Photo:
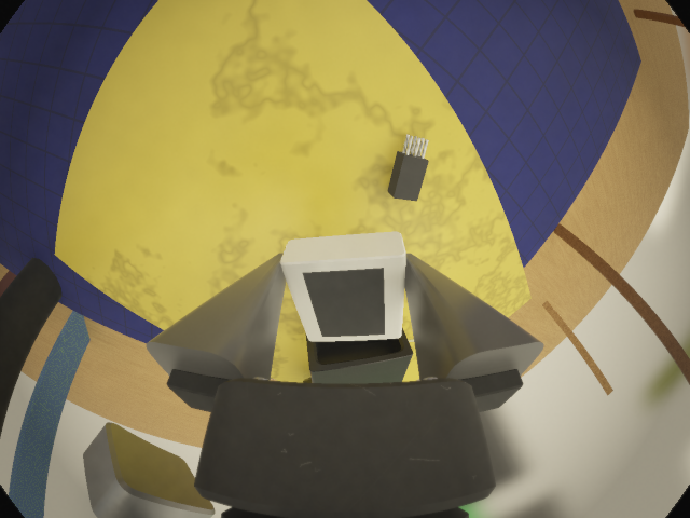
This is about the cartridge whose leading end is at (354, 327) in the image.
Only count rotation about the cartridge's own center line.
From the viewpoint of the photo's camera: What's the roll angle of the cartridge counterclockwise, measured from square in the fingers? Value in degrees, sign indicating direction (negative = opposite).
-3
